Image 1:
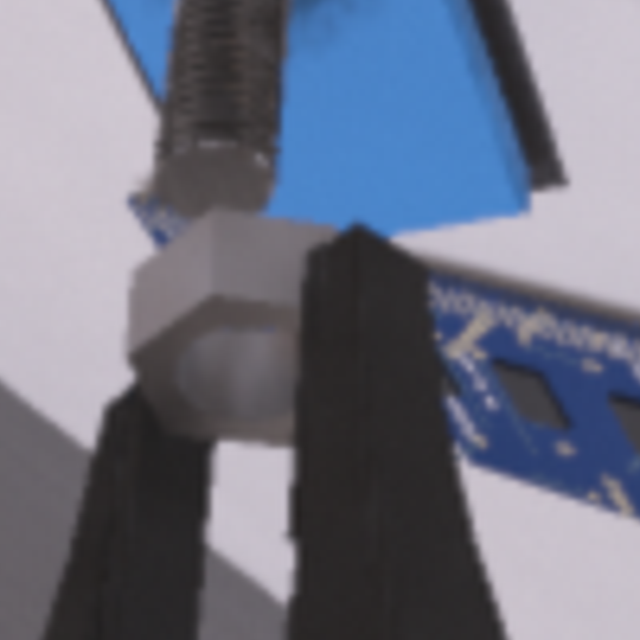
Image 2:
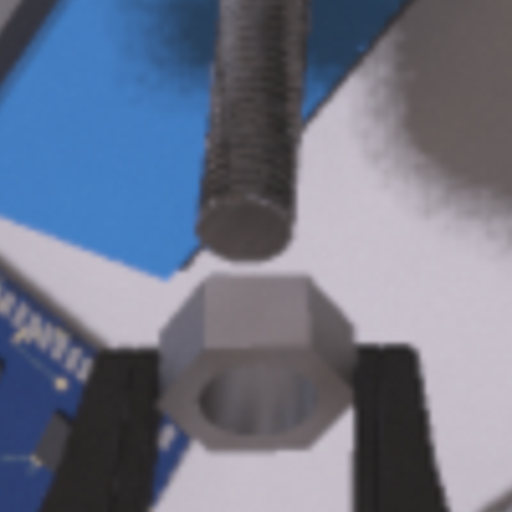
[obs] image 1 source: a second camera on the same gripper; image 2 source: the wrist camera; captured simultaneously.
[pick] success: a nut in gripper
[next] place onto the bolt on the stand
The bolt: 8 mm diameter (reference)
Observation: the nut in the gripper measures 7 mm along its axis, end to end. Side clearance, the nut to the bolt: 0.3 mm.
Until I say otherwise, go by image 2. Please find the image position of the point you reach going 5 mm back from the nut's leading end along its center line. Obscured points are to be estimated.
(258, 380)
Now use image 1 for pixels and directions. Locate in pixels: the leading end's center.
(252, 284)
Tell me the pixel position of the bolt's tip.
(213, 187)
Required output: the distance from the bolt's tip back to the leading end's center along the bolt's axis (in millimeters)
6.8 mm
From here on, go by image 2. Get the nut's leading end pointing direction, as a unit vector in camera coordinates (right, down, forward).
[-0.07, -0.67, 0.74]
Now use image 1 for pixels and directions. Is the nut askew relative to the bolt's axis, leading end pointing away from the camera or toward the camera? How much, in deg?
Away, 3.0°
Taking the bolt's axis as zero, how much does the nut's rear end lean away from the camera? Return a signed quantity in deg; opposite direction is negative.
-3.0
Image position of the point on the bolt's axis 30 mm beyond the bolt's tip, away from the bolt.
(167, 627)
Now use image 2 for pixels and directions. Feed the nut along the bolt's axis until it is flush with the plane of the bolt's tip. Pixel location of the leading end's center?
(263, 256)
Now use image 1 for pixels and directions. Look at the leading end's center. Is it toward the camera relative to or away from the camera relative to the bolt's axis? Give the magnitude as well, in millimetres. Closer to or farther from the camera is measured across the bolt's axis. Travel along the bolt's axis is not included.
Away, 0.6 mm
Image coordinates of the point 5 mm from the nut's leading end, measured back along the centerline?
(251, 349)
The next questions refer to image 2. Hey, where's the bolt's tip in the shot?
(244, 233)
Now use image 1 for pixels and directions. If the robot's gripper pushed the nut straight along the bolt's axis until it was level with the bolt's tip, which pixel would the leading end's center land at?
(259, 197)
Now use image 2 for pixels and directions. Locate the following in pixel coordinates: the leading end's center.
(257, 326)
